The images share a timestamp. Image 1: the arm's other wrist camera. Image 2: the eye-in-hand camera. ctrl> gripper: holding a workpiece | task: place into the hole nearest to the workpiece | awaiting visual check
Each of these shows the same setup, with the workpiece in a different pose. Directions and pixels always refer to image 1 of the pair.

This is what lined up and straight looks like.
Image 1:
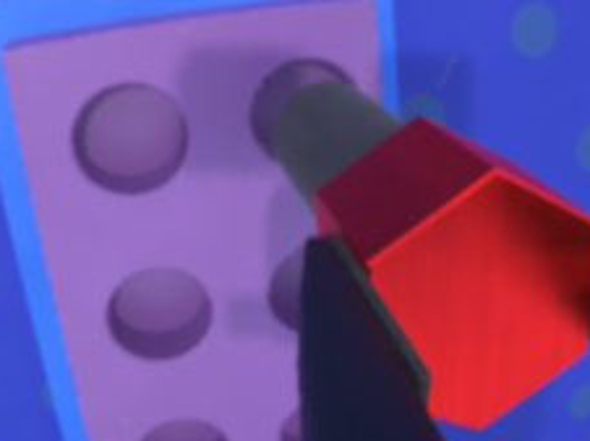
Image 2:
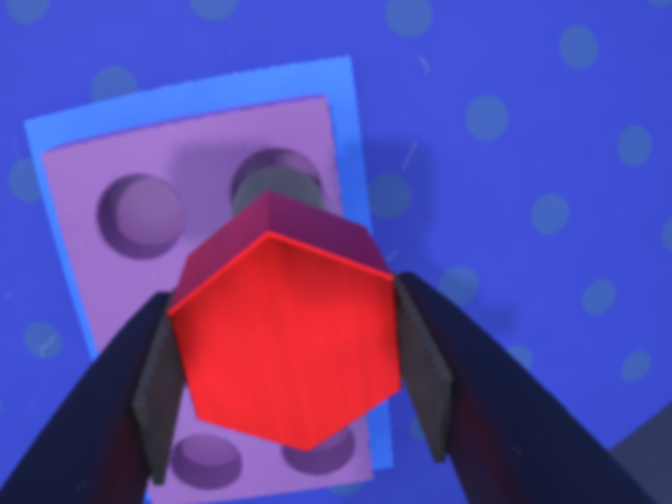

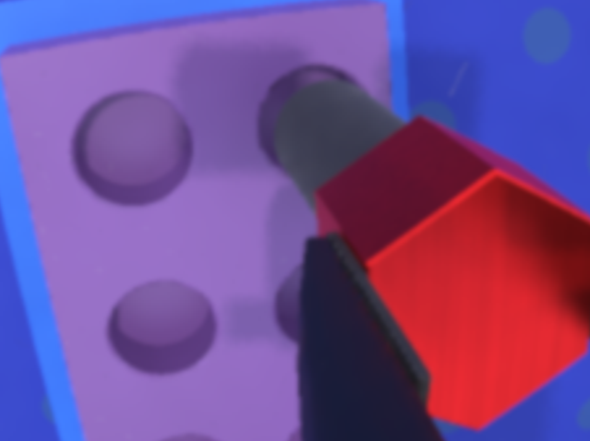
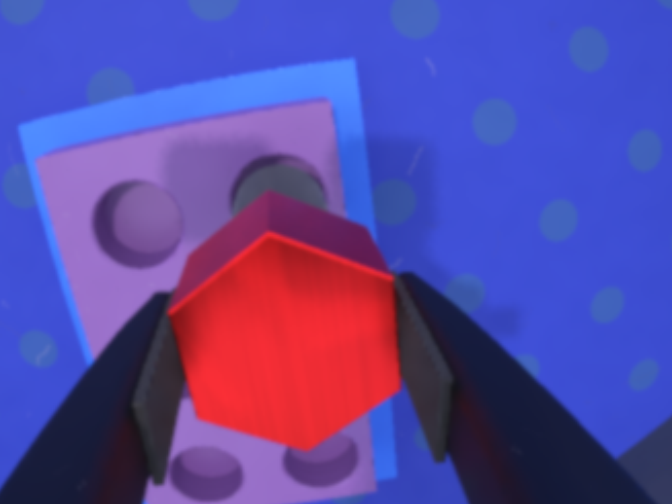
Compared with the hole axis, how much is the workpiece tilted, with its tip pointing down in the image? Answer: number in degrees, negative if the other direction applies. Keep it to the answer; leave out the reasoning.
-0.1
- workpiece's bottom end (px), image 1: (329, 135)
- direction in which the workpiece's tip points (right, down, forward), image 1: [-0.05, -0.44, 0.89]
